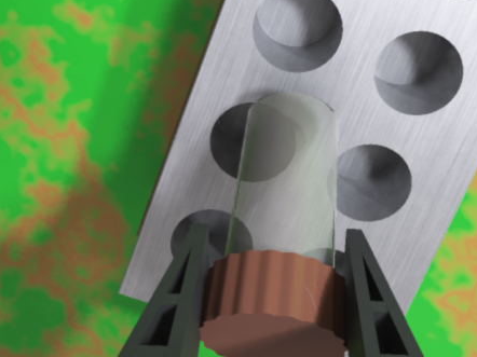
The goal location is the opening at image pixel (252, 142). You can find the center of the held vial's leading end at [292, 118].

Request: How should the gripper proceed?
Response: Tilt the held vial's tail end 4° right and 30° to the near side, pivoting on its tip. Shift the held vial 11 mm left and 12 mm to the far side. Then slide it straight in.
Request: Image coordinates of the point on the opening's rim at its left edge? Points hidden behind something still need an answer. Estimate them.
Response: [209, 141]
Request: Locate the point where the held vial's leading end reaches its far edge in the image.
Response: [292, 142]
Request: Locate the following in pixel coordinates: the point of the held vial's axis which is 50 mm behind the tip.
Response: [274, 311]
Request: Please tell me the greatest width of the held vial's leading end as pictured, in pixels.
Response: 81 px
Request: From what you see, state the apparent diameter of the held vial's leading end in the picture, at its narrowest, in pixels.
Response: 50 px
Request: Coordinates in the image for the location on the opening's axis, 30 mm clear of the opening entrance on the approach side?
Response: [246, 198]
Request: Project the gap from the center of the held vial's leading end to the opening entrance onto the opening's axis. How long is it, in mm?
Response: 10 mm
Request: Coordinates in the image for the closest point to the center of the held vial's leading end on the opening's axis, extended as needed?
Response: [251, 158]
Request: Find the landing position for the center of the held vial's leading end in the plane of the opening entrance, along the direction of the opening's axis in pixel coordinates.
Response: [292, 104]
